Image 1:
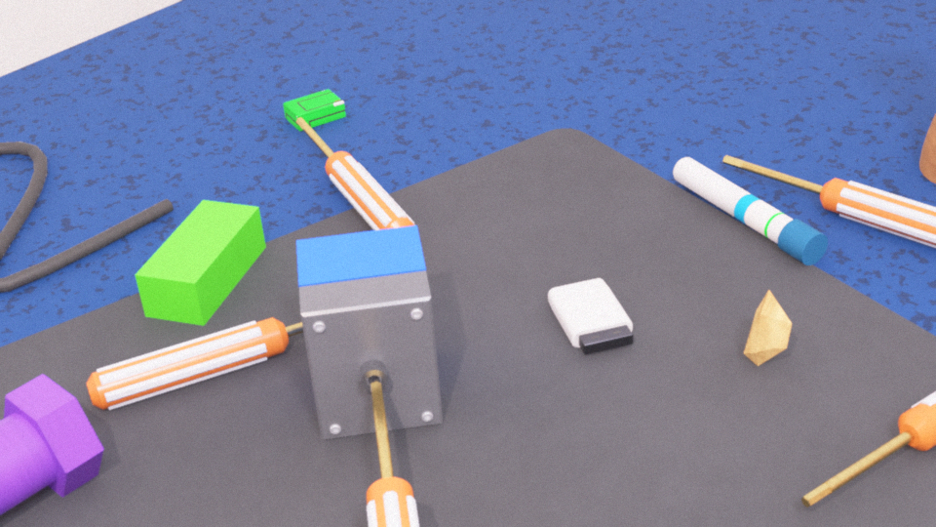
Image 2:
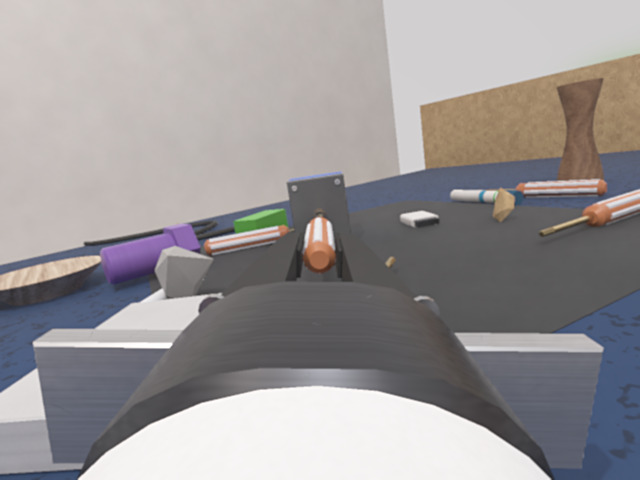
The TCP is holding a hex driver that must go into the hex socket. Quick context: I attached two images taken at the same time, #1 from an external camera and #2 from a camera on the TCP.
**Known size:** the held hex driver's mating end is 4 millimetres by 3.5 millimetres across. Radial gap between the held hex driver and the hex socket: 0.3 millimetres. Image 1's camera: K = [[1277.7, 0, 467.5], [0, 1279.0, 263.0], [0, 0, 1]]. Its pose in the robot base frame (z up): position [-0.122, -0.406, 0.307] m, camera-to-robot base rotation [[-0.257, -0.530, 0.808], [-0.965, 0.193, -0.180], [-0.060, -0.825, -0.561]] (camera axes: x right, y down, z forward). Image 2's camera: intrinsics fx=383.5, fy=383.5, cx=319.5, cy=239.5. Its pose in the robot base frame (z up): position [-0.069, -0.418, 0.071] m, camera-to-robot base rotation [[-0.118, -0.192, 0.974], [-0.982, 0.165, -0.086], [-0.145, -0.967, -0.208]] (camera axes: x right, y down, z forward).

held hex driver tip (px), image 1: [375, 385]
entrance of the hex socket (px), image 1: [374, 380]
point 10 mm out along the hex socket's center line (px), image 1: [376, 399]
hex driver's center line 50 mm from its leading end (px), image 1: [388, 486]
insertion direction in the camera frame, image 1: [-0.14, -0.55, 0.82]
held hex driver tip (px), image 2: [319, 215]
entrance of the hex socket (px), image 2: [319, 214]
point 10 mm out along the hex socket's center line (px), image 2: [319, 216]
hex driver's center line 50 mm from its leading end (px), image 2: [319, 227]
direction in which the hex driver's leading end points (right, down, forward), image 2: [0.00, -0.21, 0.98]
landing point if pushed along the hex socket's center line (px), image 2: [319, 215]
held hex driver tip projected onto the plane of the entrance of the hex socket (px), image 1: [375, 382]
